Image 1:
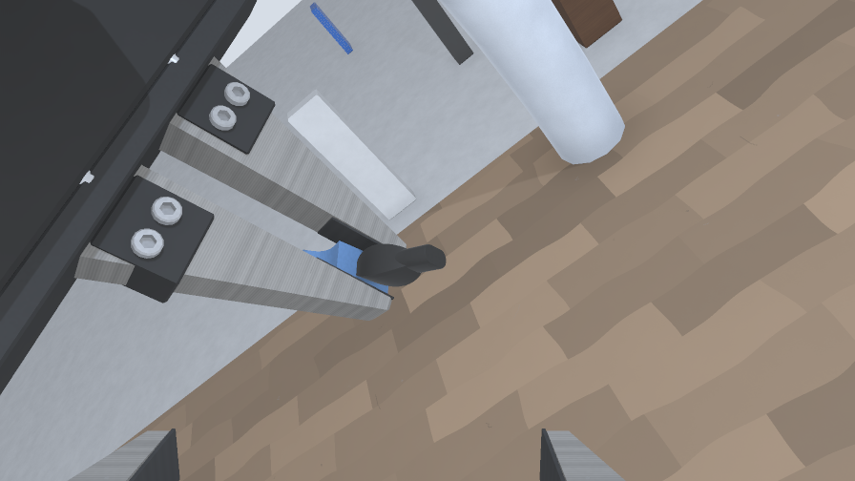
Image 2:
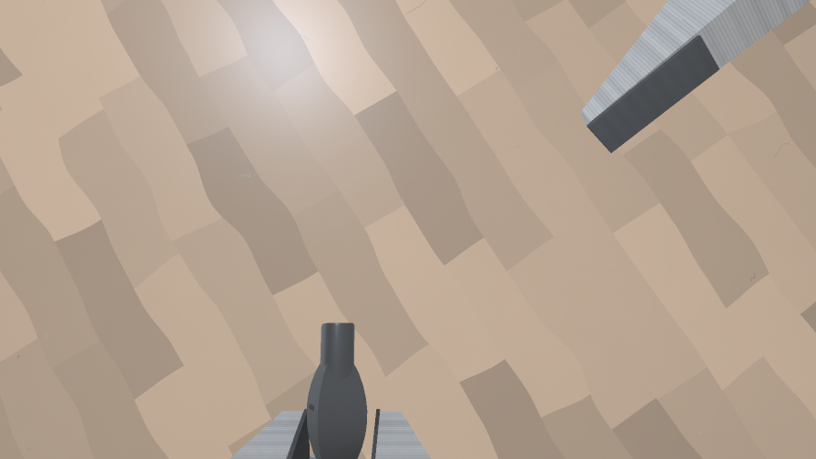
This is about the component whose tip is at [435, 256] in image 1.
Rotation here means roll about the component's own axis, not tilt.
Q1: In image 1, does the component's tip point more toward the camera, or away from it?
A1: toward
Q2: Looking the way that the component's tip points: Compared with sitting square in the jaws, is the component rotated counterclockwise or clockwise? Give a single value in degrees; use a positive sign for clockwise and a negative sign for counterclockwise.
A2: 18.2
